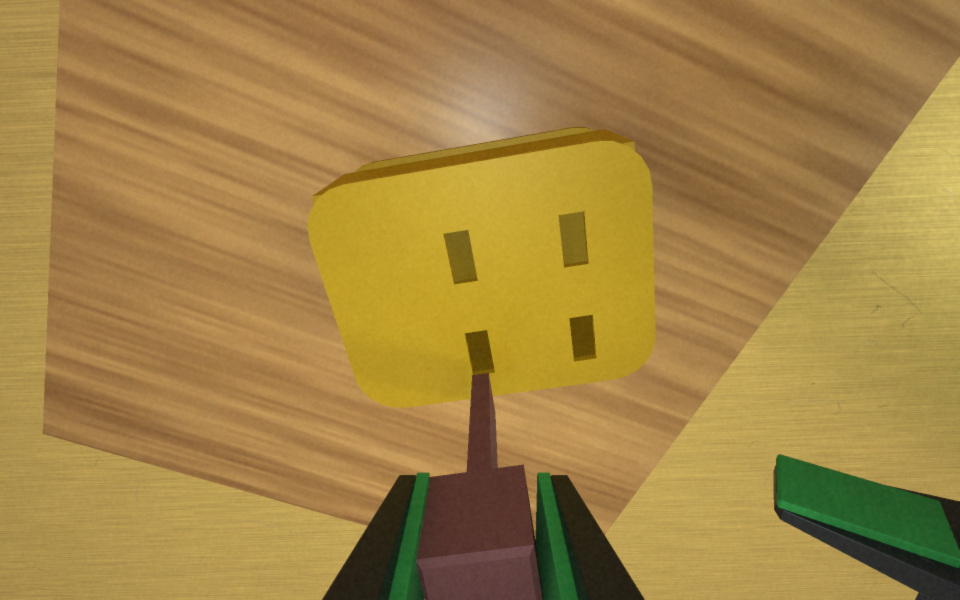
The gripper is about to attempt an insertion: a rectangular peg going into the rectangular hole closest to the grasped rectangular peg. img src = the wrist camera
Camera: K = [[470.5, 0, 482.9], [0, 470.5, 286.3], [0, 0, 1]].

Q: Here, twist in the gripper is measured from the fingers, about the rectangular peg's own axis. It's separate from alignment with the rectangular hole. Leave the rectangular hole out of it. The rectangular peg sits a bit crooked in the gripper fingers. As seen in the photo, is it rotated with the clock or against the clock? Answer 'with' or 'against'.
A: against
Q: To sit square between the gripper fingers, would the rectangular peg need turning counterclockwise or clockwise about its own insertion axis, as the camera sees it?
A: Clockwise
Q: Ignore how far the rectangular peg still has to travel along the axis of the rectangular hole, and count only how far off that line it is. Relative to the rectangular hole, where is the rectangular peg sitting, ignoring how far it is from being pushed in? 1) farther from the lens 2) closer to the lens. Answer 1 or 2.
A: 1
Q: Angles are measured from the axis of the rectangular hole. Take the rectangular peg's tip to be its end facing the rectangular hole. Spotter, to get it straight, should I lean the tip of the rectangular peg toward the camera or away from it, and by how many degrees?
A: Toward the camera, 9°
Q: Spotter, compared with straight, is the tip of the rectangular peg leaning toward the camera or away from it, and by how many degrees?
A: Away from the camera, 9°
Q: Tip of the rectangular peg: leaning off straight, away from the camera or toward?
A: Away
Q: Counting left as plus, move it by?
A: 1.3 mm
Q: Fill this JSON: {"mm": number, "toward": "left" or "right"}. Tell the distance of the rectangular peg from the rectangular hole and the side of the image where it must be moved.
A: {"mm": 1.3, "toward": "left"}
